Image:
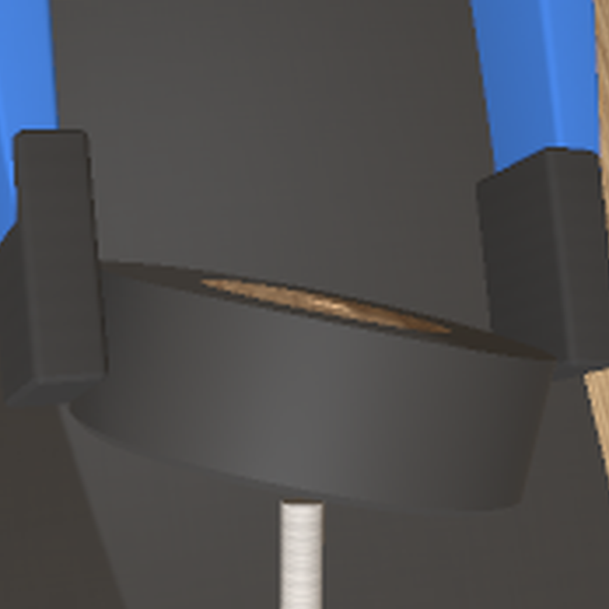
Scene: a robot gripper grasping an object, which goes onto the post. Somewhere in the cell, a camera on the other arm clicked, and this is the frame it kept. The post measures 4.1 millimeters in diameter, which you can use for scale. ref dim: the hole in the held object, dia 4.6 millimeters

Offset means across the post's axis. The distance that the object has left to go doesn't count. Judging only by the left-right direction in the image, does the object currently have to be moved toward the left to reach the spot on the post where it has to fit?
No
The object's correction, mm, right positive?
0.7 mm
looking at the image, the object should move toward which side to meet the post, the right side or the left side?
the right side
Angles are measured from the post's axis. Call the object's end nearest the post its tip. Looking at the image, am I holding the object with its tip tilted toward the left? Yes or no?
Yes
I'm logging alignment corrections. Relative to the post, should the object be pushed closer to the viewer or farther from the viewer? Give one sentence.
It should be pushed farther from the viewer.
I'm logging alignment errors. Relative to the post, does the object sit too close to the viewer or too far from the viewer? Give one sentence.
It sits too close to the viewer.
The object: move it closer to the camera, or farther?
Farther
